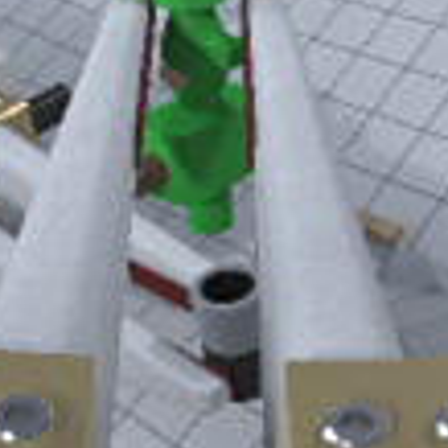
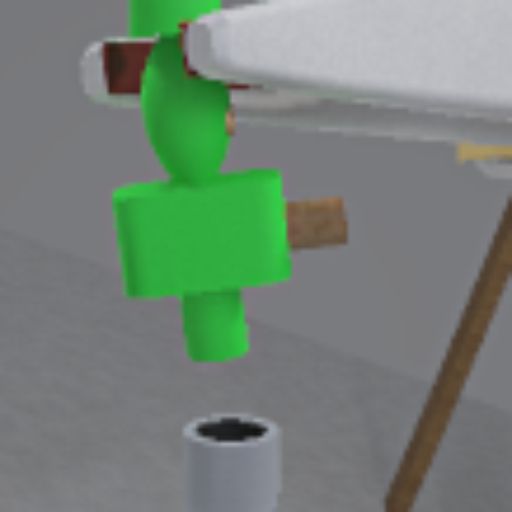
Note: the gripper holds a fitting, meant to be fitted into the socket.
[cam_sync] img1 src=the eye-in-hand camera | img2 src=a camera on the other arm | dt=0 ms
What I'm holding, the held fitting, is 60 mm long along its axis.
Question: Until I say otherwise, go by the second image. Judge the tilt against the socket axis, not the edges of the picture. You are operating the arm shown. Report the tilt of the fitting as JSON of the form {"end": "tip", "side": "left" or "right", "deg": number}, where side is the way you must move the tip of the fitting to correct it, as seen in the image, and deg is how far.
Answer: {"end": "tip", "side": "left", "deg": 7.0}

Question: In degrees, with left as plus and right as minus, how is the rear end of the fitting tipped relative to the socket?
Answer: +7.0°

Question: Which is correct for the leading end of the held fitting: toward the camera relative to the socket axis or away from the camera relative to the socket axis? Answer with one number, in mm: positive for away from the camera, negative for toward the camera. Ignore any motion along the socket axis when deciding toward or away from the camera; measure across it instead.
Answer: -3.2

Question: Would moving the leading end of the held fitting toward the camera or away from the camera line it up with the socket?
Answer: away
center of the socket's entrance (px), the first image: (226, 286)
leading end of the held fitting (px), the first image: (210, 223)
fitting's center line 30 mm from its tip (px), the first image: (195, 58)
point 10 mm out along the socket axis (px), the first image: (218, 240)
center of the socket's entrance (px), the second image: (230, 429)
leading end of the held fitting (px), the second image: (217, 353)
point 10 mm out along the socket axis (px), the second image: (230, 355)
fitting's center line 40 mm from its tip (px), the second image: (177, 32)
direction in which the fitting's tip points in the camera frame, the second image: [0.12, 0.96, 0.27]
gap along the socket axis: 11.1 mm
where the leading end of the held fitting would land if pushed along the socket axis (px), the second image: (218, 437)
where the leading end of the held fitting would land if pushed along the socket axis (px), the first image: (220, 274)
